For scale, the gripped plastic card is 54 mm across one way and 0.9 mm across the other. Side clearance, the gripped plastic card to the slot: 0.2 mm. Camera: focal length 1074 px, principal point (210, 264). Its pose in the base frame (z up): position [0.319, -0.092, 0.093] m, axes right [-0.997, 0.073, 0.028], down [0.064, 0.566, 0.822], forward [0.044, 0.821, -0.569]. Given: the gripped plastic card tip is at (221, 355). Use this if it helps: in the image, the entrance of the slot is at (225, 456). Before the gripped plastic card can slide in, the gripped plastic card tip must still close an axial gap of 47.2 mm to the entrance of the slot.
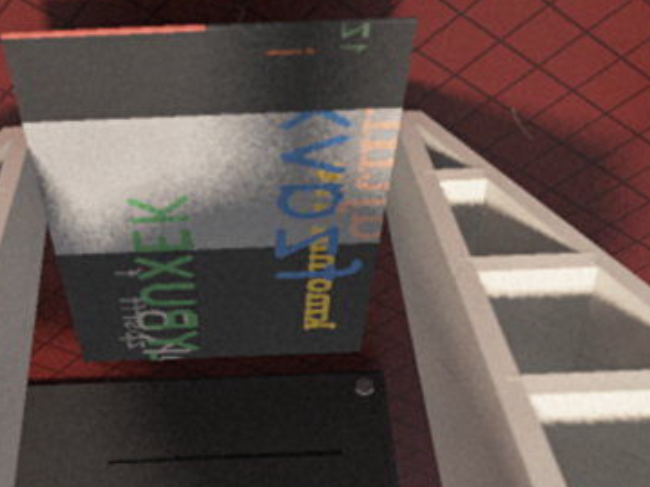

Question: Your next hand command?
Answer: It's lined up and straight, so push it straight in.
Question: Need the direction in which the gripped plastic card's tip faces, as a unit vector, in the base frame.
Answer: [0.04, 1.00, 0.00]
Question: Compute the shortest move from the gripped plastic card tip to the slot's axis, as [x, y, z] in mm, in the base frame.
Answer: [0.0, 0.0, 0.1]
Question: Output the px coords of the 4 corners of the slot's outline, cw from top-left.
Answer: (112, 458), (338, 450), (339, 455), (112, 463)
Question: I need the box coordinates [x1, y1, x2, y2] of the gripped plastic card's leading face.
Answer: [90, 348, 352, 362]
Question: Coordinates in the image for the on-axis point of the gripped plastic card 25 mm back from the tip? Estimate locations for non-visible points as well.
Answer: (218, 284)
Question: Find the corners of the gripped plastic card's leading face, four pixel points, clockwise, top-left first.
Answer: (90, 358), (352, 348), (352, 352), (90, 362)
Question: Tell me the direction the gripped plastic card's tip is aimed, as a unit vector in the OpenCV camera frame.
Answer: [0.03, 0.57, 0.82]
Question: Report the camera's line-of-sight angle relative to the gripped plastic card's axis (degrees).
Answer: 30°
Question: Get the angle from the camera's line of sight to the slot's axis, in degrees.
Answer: 24°
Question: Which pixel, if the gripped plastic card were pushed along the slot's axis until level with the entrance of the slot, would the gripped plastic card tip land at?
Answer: (225, 456)
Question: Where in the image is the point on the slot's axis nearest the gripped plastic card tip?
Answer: (221, 355)
